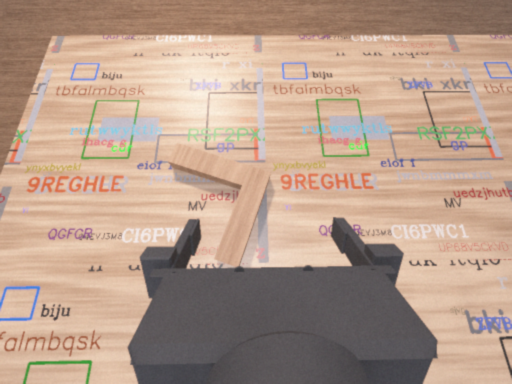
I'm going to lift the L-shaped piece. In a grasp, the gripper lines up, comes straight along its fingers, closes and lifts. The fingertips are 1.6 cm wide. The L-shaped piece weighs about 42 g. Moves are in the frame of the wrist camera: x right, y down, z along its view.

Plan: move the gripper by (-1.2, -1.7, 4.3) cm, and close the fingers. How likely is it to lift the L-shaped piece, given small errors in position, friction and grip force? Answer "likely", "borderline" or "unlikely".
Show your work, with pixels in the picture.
Open fingertips: (198, 202) and (303, 201)
Their height above the table: 2.8 cm
Way in: clear.
Between the pads: nothing. They close 0.8 cm short of it.
Answer: unlikely
